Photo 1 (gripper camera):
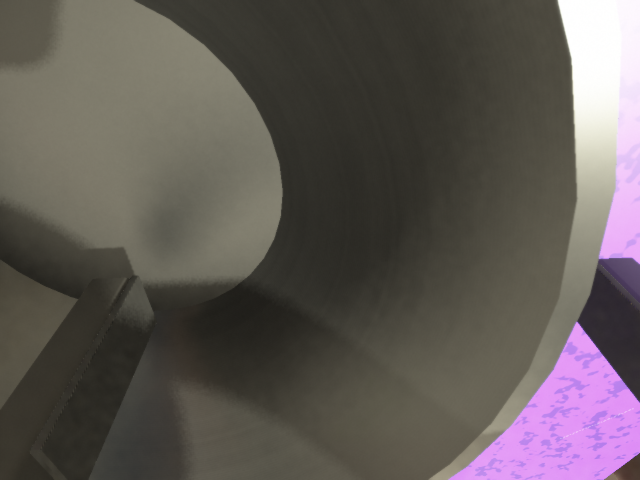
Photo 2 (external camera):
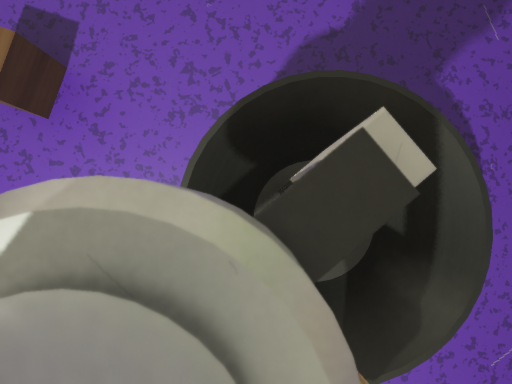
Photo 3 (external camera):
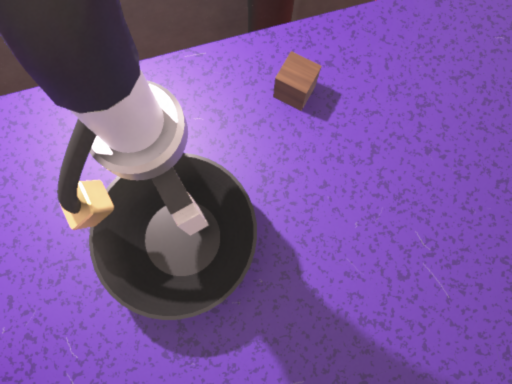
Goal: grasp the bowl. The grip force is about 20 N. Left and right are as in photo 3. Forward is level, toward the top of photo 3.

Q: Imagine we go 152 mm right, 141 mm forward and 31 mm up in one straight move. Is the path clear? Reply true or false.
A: false
